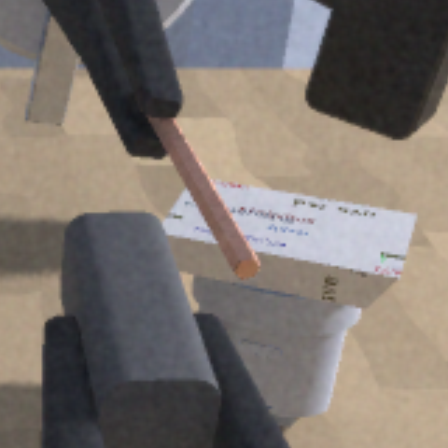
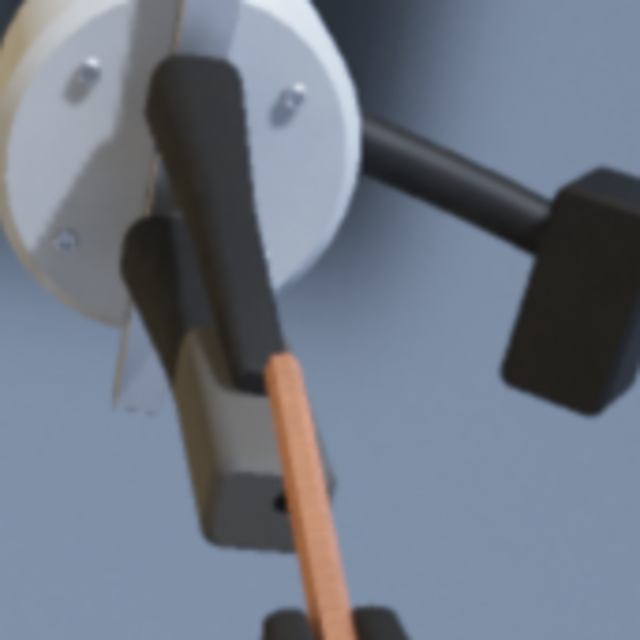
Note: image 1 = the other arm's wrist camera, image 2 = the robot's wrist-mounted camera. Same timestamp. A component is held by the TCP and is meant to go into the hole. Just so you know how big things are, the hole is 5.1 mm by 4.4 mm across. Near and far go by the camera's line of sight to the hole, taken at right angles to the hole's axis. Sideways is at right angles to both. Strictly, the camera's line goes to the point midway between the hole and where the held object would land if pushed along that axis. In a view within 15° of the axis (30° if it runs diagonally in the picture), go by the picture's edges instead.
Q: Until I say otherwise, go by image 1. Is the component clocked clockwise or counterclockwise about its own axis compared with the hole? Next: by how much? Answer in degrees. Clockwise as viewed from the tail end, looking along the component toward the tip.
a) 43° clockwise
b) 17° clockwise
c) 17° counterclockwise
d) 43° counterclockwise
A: c
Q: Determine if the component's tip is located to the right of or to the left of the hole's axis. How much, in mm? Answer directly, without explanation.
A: 16.8 mm right
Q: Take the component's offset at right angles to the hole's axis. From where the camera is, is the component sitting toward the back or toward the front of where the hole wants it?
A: back
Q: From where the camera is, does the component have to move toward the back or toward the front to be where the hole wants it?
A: front
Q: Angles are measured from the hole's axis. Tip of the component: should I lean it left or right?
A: Left.
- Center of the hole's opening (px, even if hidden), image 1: [120, 242]
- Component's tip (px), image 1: [247, 268]
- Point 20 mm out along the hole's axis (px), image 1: [102, 178]
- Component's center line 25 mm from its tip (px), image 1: [205, 194]
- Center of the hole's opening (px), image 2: [289, 504]
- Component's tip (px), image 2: [281, 367]
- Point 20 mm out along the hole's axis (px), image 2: [312, 585]
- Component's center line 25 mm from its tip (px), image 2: [302, 473]
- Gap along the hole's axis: 1.0 mm
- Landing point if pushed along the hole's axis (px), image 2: [280, 363]
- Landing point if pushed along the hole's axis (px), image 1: [249, 272]
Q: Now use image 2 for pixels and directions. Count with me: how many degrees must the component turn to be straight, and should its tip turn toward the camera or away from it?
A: 2 degrees, away from the camera.
